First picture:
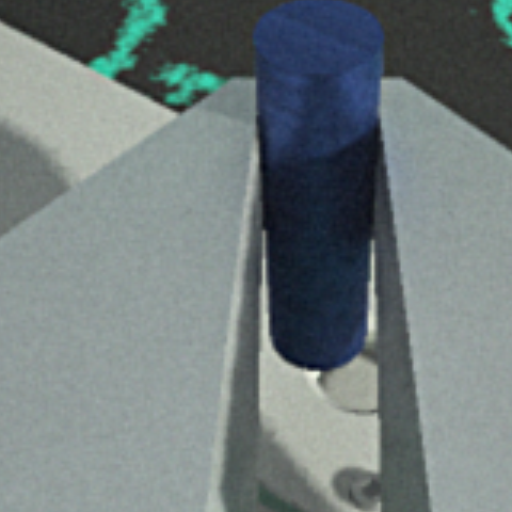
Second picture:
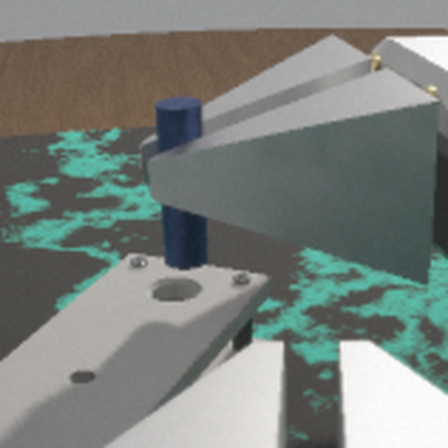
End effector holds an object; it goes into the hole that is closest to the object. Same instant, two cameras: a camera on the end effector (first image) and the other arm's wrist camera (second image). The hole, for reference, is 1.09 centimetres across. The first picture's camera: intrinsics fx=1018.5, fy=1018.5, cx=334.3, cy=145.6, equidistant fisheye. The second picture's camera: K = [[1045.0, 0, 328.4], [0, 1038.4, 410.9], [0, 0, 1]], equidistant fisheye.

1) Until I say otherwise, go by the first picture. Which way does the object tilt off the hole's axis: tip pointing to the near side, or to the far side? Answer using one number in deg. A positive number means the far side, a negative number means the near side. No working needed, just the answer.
-1
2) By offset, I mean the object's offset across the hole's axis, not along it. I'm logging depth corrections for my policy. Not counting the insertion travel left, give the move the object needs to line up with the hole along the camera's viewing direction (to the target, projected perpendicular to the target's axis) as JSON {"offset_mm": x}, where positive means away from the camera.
{"offset_mm": 2}
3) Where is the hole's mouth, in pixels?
[364, 363]
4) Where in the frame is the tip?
[318, 331]
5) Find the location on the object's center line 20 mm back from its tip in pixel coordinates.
[318, 192]
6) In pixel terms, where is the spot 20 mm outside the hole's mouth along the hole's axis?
[367, 244]
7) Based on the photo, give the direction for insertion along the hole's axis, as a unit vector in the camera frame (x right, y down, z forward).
[0.01, 0.73, 0.68]
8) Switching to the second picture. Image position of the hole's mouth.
[174, 289]
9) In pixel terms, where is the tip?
[186, 261]
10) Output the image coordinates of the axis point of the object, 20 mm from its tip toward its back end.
[182, 177]
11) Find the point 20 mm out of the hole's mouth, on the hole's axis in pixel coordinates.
[171, 210]
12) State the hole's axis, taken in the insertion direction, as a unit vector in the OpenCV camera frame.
[-0.03, 0.84, 0.54]
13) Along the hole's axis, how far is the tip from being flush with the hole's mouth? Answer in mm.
9 mm
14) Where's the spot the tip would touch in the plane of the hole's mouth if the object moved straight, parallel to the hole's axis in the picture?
[187, 297]
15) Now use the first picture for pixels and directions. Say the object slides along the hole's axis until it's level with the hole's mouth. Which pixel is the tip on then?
[320, 381]
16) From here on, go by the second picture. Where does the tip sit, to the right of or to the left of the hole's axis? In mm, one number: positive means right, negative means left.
3
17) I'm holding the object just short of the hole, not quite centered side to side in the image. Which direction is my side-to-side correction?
Leftward.
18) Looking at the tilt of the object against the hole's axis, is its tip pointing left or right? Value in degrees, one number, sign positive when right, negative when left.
1
